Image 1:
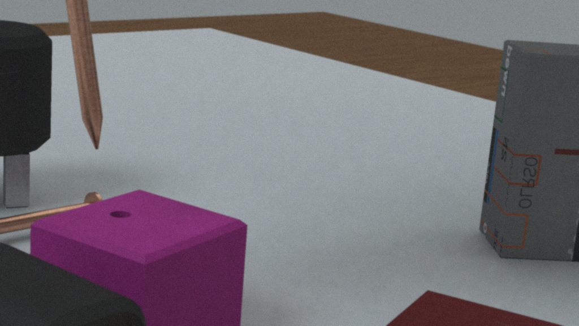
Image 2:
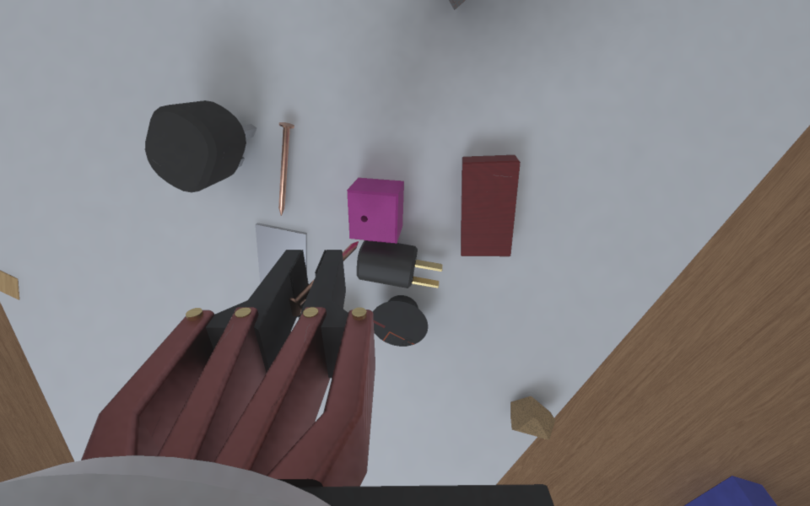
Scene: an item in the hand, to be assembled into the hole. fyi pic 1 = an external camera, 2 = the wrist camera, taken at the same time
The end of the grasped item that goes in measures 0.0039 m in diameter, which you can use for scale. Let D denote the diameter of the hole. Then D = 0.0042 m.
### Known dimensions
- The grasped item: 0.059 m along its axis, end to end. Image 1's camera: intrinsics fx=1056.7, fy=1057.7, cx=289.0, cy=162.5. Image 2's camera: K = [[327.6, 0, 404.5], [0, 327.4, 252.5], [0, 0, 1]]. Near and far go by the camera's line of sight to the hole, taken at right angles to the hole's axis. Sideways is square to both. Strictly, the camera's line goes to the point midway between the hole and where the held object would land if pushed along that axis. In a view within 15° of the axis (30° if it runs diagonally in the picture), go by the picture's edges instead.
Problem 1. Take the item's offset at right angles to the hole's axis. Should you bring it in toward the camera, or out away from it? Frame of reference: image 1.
Out away from it
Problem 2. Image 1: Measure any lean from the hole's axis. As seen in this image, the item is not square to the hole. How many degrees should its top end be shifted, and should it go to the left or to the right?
9 degrees, to the right
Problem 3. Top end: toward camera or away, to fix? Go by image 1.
toward
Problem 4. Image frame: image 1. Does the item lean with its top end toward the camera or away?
away
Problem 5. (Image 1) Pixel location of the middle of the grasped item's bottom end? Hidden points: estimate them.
[96, 149]
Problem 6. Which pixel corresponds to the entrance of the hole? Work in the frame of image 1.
[120, 214]
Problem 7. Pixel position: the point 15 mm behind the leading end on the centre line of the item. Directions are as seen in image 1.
[85, 69]
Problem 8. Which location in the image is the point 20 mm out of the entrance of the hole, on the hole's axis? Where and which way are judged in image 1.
[124, 115]
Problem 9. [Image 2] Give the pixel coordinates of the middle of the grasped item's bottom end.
[358, 241]
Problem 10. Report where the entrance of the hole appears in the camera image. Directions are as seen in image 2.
[364, 218]
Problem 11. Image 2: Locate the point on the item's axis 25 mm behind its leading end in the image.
[335, 264]
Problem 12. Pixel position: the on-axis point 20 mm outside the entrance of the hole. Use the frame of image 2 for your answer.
[354, 233]
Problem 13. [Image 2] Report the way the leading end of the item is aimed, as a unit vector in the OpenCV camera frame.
[0.33, -0.47, 0.82]
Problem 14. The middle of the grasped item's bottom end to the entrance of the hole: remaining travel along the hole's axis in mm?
15 mm
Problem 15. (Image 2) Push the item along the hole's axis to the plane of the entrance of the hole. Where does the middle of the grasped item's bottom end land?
[364, 230]
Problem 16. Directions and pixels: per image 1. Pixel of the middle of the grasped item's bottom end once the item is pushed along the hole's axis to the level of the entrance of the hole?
[94, 222]
